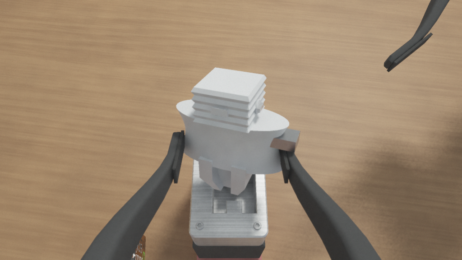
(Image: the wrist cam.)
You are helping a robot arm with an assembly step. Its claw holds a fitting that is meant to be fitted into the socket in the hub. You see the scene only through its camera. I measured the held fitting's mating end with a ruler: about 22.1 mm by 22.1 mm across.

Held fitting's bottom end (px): x=230, y=184
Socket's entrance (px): x=234, y=191
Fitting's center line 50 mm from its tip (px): x=230, y=93
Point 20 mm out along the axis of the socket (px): x=234, y=177
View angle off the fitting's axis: 48°
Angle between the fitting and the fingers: 90°
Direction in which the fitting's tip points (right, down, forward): [0.00, 0.84, 0.54]
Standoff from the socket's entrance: 12.2 mm
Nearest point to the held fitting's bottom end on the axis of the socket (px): x=234, y=183
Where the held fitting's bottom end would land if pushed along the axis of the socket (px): x=230, y=191
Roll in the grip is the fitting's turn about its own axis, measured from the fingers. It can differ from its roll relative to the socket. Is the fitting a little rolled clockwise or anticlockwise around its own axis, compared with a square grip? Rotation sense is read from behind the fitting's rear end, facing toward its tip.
Clockwise
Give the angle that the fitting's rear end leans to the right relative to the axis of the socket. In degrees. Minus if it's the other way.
0
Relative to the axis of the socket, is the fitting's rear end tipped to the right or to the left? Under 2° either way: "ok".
ok
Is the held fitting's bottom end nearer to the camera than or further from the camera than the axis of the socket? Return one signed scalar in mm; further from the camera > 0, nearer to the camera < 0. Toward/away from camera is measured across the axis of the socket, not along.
-0.4
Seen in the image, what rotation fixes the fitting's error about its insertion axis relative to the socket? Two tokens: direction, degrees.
anticlockwise 21
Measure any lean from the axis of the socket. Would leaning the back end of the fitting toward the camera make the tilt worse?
No
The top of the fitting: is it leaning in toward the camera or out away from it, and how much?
Out away from the camera, 28 degrees
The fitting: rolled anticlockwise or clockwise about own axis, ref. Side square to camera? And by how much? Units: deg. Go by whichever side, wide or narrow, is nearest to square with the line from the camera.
Clockwise, 21°
